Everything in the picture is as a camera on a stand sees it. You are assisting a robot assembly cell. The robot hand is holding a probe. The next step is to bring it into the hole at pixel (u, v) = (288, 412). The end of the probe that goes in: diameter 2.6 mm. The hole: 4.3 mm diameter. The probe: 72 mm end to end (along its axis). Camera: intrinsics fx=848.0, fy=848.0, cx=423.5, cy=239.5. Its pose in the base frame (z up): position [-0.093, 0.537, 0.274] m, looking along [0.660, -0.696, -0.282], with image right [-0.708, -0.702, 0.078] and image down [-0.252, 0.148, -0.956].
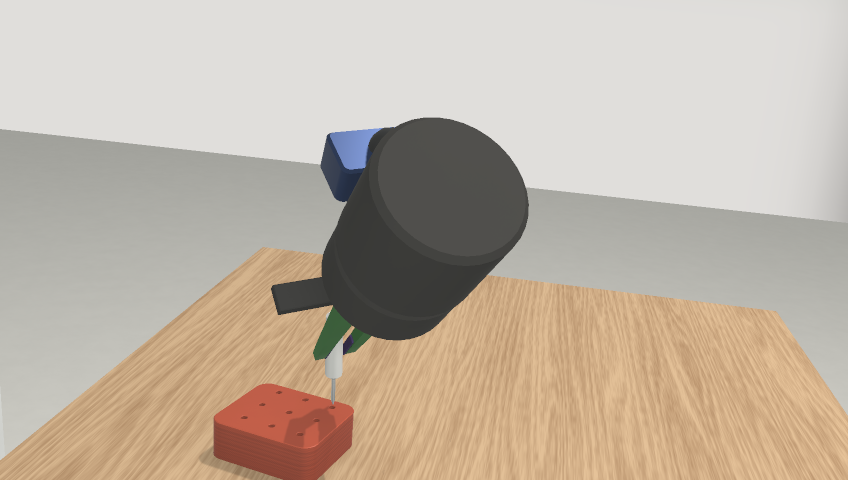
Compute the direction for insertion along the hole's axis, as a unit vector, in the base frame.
[0.00, 0.00, -1.00]

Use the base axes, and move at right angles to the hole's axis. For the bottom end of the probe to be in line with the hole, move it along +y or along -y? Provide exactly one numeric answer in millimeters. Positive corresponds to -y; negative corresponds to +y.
-29

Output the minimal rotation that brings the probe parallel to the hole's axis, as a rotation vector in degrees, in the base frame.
[8, 7, 0]

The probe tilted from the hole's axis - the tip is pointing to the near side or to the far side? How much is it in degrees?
11° to the far side

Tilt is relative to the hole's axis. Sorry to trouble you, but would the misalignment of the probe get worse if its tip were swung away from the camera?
Yes

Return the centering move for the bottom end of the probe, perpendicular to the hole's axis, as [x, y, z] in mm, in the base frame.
[9.2, 29.2, 0.0]

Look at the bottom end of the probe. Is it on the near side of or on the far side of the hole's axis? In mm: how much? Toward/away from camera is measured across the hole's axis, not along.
11 mm to the far side

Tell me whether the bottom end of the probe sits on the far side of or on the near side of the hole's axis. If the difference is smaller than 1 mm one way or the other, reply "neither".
Far side

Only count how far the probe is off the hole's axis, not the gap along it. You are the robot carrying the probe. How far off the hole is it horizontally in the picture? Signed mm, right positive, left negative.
+28 mm

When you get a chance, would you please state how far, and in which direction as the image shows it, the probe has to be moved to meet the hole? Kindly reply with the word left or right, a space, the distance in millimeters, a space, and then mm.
left 28 mm

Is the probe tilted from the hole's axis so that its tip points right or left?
Right

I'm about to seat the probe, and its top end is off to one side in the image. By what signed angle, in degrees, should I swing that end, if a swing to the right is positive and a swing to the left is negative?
2°

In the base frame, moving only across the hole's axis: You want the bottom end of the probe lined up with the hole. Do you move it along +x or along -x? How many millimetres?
9 mm +x

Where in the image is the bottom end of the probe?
(332,404)

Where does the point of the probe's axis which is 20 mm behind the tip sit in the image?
(333,380)

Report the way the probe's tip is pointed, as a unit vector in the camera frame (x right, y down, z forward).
[-0.07, 0.89, 0.46]

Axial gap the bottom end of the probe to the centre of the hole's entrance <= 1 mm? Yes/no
Yes

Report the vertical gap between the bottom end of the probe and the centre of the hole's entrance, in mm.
0

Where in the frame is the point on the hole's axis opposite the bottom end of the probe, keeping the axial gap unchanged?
(288,411)

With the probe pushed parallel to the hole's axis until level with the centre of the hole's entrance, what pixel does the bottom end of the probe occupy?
(332,404)
